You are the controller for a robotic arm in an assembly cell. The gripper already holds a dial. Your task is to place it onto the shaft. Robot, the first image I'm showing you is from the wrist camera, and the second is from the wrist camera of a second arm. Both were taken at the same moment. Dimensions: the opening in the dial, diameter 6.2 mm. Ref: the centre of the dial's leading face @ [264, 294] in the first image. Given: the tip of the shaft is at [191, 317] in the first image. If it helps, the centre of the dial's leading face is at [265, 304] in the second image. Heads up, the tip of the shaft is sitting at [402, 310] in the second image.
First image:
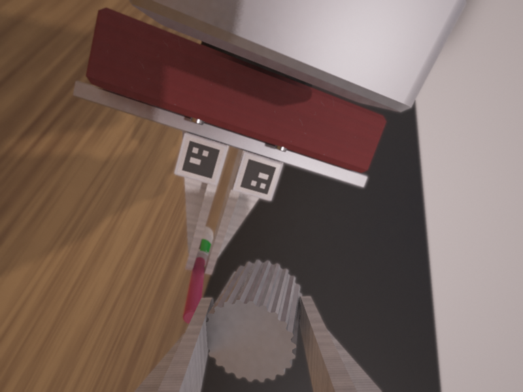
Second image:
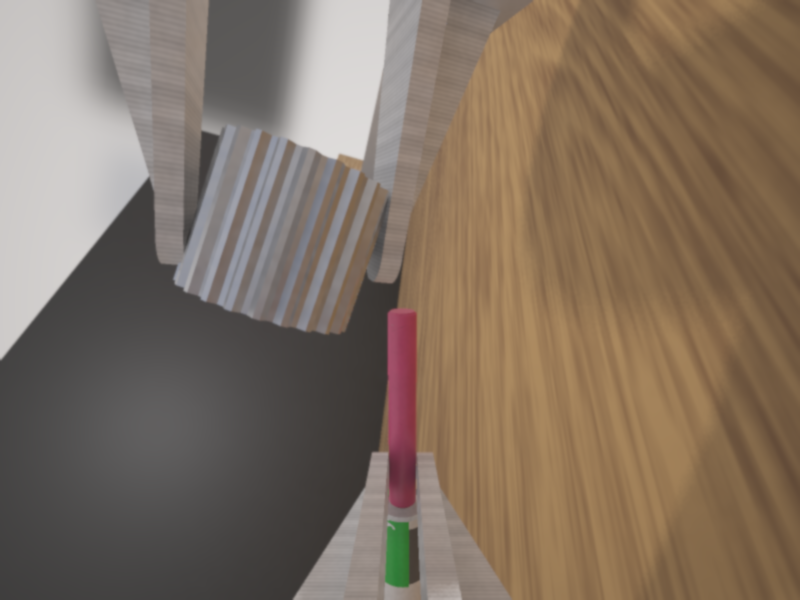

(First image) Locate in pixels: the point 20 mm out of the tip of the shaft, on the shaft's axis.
[184, 364]
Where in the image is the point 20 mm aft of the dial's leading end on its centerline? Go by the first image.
[249, 336]
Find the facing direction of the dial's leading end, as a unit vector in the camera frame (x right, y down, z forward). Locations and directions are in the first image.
[0.21, -0.25, 0.95]
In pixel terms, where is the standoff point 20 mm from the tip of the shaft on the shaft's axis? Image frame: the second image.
[402, 208]
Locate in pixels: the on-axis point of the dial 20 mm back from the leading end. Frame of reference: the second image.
[306, 182]
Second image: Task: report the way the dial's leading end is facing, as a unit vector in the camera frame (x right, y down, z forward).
[-0.34, 0.94, 0.06]
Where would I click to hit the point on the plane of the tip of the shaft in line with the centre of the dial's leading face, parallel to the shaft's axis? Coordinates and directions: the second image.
[267, 333]
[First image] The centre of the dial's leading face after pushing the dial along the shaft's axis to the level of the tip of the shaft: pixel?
[262, 286]
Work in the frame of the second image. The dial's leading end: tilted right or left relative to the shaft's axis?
Left
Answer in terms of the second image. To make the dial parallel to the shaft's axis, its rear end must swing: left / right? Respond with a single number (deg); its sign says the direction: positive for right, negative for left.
-20.4
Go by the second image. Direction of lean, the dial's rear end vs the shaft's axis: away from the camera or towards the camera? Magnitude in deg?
Away, 4.0°
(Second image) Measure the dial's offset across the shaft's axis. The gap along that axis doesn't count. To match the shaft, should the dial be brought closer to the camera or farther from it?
Farther
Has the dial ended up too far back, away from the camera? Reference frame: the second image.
No
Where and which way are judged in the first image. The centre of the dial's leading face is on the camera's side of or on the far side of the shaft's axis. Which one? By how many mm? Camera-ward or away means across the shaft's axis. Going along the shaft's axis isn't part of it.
Camera's side, 10.1 mm
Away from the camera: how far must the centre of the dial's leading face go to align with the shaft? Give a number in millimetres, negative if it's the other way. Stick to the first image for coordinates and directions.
10.1
